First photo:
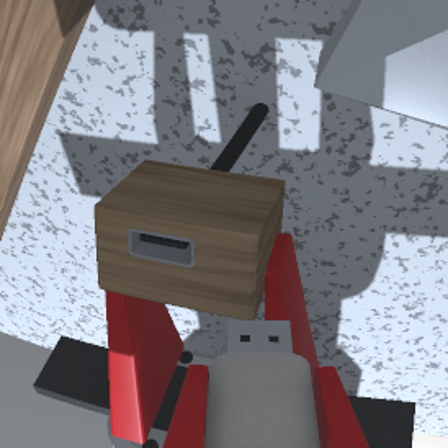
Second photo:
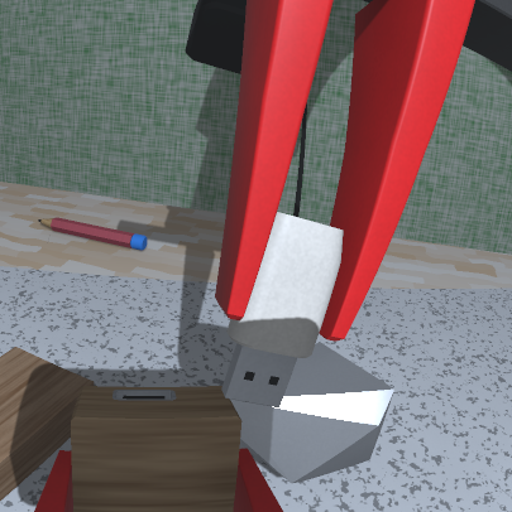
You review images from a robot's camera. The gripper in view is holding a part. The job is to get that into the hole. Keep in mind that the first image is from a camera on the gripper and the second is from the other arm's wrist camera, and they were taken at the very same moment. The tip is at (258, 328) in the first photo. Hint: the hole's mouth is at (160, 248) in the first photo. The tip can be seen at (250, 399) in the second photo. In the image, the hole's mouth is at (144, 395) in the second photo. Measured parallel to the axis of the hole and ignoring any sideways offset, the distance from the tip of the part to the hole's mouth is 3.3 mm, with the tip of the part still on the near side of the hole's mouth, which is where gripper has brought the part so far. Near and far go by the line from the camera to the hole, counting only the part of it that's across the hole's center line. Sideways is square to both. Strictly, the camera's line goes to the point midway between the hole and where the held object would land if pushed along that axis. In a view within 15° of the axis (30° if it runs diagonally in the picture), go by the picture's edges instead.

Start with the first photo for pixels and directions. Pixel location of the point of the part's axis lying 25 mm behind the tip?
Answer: (261, 423)
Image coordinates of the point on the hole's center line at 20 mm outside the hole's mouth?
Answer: (119, 301)
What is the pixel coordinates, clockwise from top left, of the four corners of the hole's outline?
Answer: (131, 231), (191, 242), (191, 265), (131, 253)
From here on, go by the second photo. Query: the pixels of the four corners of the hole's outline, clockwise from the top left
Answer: (116, 390), (171, 391), (173, 399), (115, 398)
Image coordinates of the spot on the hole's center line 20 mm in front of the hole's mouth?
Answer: (145, 310)
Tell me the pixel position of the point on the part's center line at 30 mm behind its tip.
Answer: (295, 259)
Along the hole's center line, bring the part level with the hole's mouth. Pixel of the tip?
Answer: (249, 413)
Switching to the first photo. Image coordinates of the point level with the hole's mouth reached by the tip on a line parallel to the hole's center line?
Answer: (261, 318)
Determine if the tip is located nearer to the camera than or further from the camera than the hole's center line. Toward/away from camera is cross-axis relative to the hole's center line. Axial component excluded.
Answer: further
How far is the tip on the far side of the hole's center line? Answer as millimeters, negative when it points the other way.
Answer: 3.6
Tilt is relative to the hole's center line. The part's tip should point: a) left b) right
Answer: b
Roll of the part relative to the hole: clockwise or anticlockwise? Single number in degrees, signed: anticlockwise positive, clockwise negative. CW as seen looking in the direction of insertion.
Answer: 0
